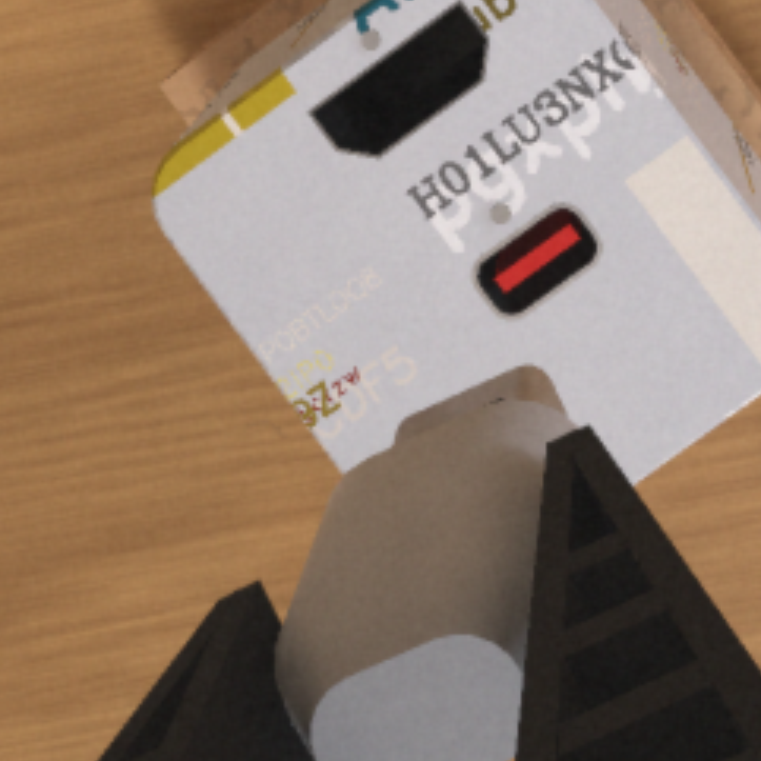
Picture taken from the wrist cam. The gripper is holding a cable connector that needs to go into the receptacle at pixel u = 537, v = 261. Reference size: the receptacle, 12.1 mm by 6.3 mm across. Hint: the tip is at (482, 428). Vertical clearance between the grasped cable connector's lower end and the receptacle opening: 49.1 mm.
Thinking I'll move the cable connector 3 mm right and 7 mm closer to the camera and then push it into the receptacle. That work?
Not yet. That move goes the wrong way. Twist the cable connector 11 deg counterclockwise, as seen from its rear end. Shift the cable connector 3 mm right and 7 mm farther from the camera. Then push it straight in.

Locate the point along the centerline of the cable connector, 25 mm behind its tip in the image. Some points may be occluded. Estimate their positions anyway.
(433, 662)

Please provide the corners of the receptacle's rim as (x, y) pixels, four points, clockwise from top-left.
(469, 271), (566, 200), (605, 251), (507, 322)

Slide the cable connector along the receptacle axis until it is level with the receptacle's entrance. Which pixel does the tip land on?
(518, 183)

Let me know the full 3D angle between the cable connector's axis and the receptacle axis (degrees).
2 deg
